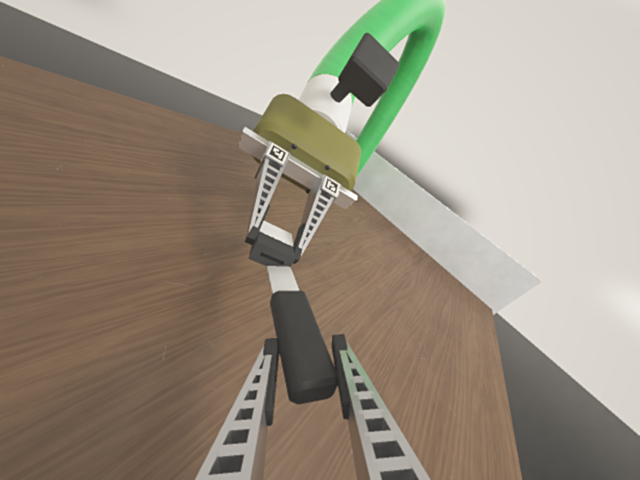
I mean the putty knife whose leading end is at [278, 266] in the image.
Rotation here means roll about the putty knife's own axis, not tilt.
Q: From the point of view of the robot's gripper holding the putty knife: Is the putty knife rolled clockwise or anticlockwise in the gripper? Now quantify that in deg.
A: Clockwise, 15°

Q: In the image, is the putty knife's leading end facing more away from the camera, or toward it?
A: Away
